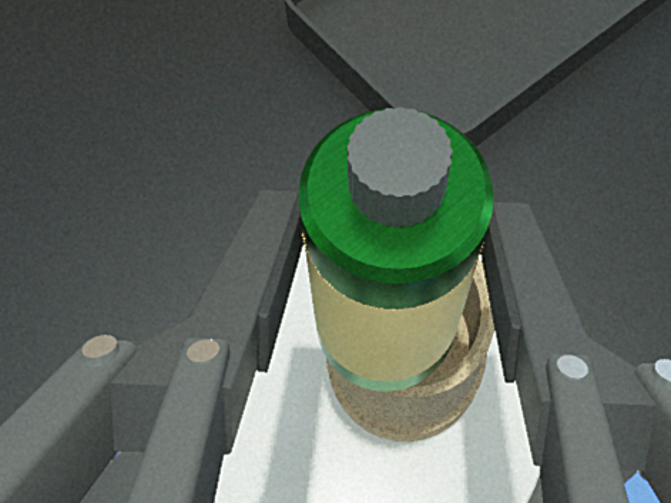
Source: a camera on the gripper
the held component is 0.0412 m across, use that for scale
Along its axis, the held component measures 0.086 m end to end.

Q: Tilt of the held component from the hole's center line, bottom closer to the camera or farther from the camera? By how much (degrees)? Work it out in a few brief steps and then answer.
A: Bottom at (386, 314)
50 mm back along its center line: (393, 235)
If it were straight, that would be at (393, 235)
The difference has a component of 0.0 px farther from the camera
At about 3.99 px/mm, that's 0.0 / 3.99 = 0.0 mm
Its tail end leans asin(0.0 / 50) = 0° that way
Final answer: 0°
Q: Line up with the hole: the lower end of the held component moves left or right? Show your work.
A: Bottom at (386, 314), hole at (413, 302)
Gap along the axis ≈ 5.4 mm
Pushed straight in, it lands at (386, 321)
Its miss has a component of 24.2 px left
Scale that way ≈ 3.3 px/mm
Offset = 24.2 / 3.3 = 7.3 mm
Final answer: Right
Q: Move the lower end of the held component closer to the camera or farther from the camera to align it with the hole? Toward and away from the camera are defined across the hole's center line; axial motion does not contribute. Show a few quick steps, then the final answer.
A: Bottom at (386, 314), hole at (413, 302)
Gap along the axis ≈ 5.4 mm
Pushed straight in, it lands at (386, 321)
Its miss has a component of 22.6 px closer to the camera
Scale that way ≈ 3.4 px/mm
Offset = 22.6 / 3.4 = 6.6 mm
Final answer: Farther
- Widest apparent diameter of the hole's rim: 143 px
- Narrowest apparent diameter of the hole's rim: 138 px
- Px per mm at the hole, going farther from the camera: 3.3
